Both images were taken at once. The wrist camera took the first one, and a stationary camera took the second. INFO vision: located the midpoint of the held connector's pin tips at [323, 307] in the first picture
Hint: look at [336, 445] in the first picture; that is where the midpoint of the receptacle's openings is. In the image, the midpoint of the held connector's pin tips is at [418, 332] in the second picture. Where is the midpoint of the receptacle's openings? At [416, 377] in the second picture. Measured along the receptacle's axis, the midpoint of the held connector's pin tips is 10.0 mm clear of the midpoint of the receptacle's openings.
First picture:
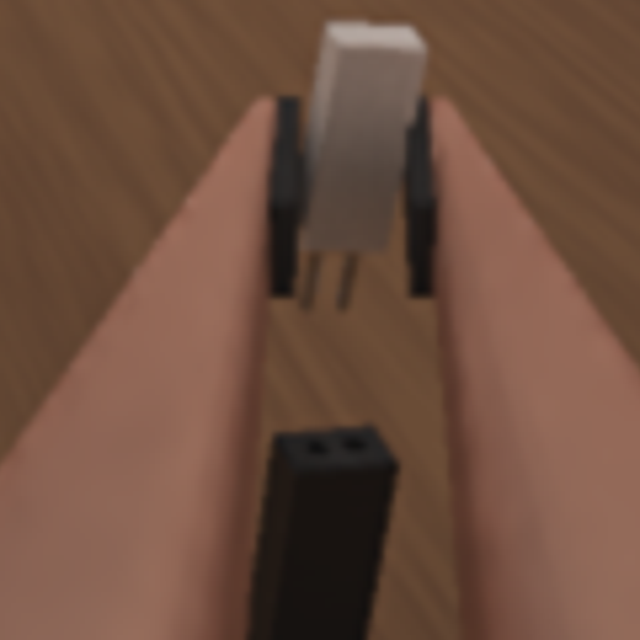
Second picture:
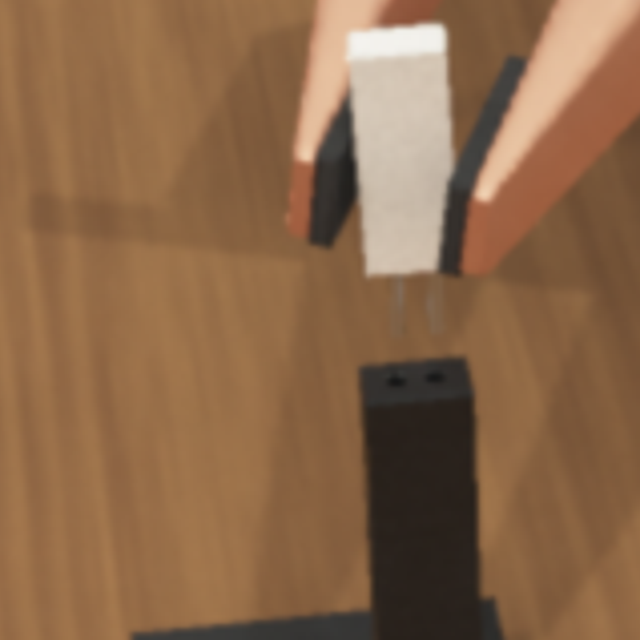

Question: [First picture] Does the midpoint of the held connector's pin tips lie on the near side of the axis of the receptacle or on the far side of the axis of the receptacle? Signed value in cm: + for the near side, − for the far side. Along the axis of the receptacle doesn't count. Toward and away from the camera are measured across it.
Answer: -0.76

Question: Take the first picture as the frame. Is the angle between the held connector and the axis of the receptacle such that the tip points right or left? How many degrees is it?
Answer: 2 deg left

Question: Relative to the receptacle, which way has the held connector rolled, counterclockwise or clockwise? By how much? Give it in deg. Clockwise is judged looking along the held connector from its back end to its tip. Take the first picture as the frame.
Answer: Can't tell exactly from this view: probably between 18 deg clockwise and 11 deg counterclockwise. I'd look again from closer, or from another side.

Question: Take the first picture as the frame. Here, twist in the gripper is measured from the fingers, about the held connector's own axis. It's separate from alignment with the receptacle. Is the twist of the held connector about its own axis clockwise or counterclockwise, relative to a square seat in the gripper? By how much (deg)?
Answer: Unclear from this view: probably between 9 deg clockwise and 20 deg counterclockwise. I'd look again from closer, or from another side.

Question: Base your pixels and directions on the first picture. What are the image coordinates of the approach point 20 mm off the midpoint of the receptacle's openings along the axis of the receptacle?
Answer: [367, 255]

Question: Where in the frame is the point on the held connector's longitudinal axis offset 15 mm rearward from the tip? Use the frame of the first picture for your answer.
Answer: [351, 164]

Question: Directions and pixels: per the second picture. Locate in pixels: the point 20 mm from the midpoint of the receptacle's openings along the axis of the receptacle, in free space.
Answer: [407, 183]

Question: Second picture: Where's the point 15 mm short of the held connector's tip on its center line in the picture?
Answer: [406, 178]

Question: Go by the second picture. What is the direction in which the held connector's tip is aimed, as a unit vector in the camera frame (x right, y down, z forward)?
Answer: [0.09, 0.75, 0.66]

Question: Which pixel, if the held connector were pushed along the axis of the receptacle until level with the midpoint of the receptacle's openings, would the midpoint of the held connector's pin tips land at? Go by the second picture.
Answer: [422, 427]

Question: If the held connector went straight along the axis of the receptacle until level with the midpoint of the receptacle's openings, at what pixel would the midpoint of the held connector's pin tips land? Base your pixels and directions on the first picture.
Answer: [309, 397]

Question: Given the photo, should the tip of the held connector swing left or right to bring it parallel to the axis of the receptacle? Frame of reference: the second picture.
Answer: Left

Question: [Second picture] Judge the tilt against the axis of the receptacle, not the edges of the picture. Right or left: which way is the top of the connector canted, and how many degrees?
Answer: Left, 2 degrees
